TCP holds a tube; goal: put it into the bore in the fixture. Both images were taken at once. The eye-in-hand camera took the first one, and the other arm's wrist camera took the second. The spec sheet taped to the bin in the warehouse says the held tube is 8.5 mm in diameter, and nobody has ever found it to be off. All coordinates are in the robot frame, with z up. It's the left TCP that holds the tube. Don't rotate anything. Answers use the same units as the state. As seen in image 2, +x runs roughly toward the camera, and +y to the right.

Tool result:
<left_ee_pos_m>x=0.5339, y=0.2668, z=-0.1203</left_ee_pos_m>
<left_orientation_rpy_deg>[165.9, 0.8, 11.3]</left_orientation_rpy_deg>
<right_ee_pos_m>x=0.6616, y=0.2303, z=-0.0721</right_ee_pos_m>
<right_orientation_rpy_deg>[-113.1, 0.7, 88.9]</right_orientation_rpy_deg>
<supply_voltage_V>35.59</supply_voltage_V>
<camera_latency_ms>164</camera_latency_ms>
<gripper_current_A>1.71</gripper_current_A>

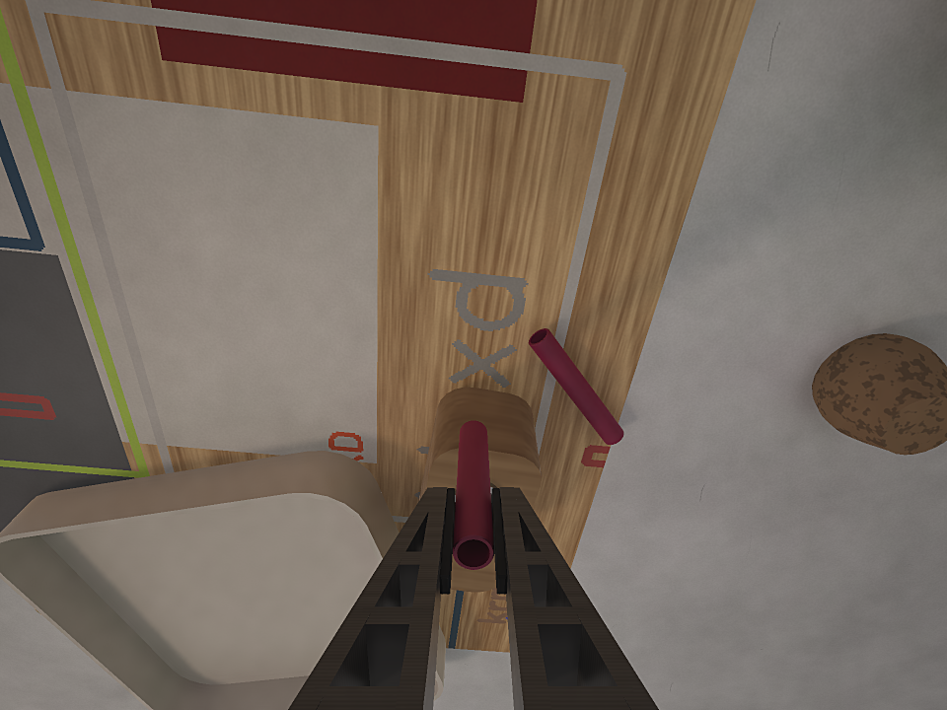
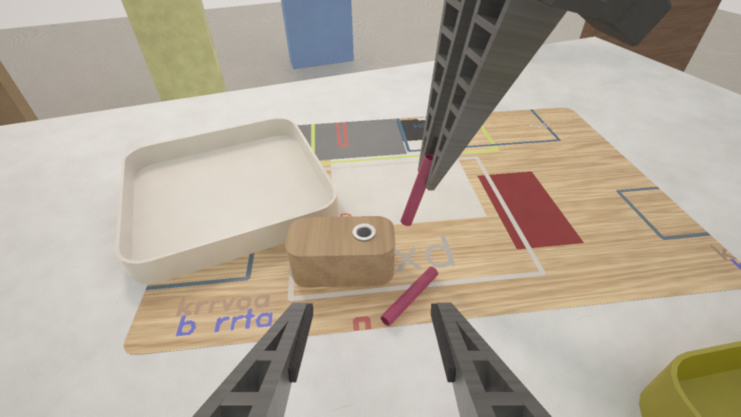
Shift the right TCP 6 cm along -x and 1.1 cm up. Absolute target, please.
x=0.6016, y=0.2303, z=-0.0611

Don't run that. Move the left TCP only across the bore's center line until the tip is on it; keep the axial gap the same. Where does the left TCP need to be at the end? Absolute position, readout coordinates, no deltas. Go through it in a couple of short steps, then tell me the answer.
Now at x=0.5339, y=0.2668, z=-0.1203
Move by x=0.0073, y=-0.0297, z=0.0000
x: 0.5339 + 0.0073 = 0.5412
y: 0.2668 - 0.0297 = 0.2371
z: -0.1203 + 0.0000 = -0.1203
Answer: x=0.5412, y=0.2371, z=-0.1203

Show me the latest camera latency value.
164 ms
